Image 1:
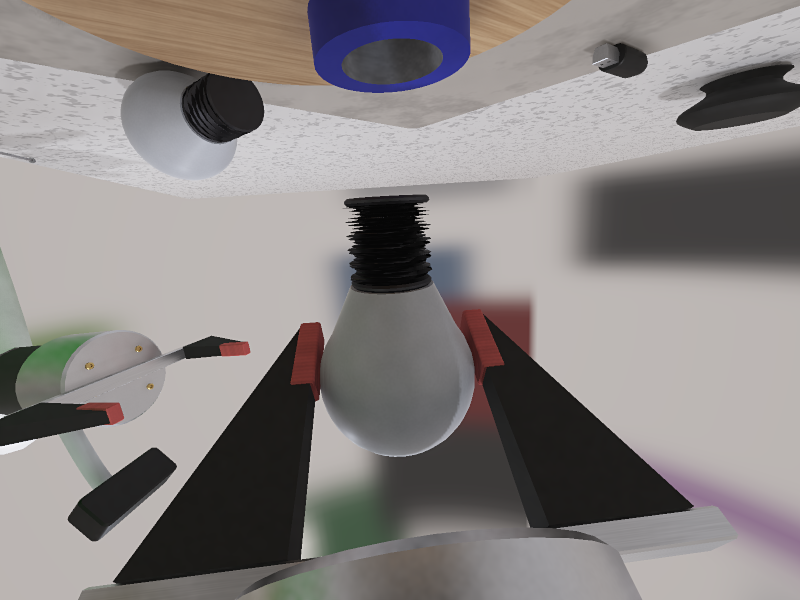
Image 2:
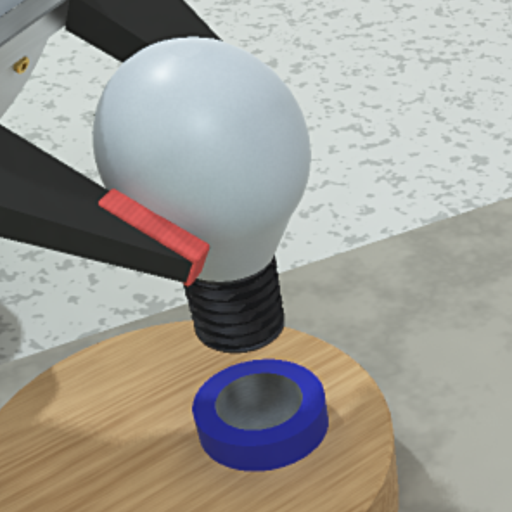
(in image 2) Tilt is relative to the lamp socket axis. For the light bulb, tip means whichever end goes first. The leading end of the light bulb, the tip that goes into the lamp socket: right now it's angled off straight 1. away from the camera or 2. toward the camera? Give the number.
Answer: 1

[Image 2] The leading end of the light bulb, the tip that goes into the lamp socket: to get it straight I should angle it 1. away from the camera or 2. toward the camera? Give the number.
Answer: 2

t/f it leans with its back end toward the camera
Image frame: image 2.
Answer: true

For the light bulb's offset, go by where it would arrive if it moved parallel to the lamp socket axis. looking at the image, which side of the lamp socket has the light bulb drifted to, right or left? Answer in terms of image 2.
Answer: left

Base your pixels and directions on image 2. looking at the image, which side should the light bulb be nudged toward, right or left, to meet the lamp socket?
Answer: right

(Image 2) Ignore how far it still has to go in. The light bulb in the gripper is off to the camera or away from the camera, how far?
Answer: To the camera, 4.9 mm.
